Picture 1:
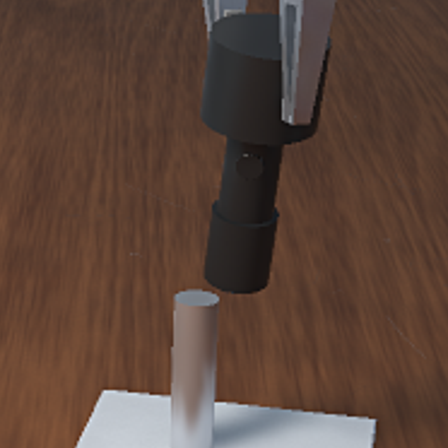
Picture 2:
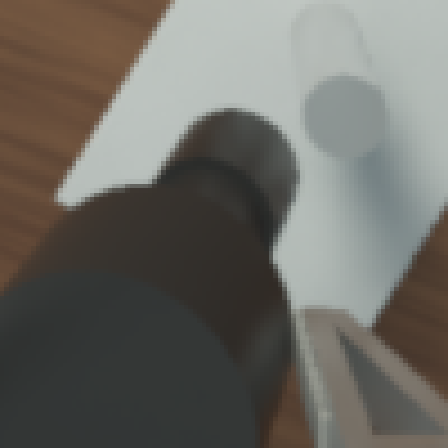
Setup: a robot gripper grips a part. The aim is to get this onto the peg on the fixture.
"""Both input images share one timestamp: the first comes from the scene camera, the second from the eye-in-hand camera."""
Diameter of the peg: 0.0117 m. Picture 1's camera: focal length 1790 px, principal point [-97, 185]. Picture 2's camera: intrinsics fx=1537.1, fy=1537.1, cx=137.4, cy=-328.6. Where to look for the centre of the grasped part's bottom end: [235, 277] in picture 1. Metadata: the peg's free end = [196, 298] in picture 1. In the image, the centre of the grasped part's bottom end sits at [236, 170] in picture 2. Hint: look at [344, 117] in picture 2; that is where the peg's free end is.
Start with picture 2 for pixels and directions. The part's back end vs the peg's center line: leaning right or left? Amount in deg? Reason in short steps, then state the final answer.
Leading end at [236, 170]
50 mm back along its center line: [145, 342]
If it were straight, that would be at [238, 345]
The difference has a component of 92.7 px left
At about 10.08 px/mm, that's 92.7 / 10.08 = 9.2 mm
Its back end leans asin(9.2 / 50) = 11° that way, so its leading end points right
Answer: Left, 11°
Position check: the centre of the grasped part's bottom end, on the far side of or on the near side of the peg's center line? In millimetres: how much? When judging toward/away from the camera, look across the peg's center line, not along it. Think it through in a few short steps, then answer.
Picture 2: leading end at [236, 170], peg at [344, 117]
Picture 1: leading end at [235, 277], peg at [196, 298]
Let g be the gap along the axis, d the offset away from picture 2's camera, and s the offset to the right in picture 2
s ≈ -15.3 mm
In picture 2 it looks 3.6 mm out along the axis: 0.3 g + 0.95 d + 0.11 s = 3.6
In picture 1 it looks 5.7 mm out along the axis: 0.93 g + 0.18 d + 0.31 s = 5.7
Solving: g = 10.8 mm, d = 2.1 mm
Answer: Far side, 2.1 mm
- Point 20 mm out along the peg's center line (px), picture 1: [199, 226]
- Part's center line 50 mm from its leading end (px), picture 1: [261, 101]
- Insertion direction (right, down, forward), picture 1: [0.02, 0.95, 0.31]
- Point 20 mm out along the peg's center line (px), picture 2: [356, 166]
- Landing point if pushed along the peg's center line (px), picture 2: [235, 144]
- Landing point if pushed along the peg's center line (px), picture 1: [233, 317]
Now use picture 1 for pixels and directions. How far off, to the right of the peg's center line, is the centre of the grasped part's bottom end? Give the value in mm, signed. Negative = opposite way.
9.8
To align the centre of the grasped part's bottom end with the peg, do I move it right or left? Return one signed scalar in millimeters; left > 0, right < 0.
9.8
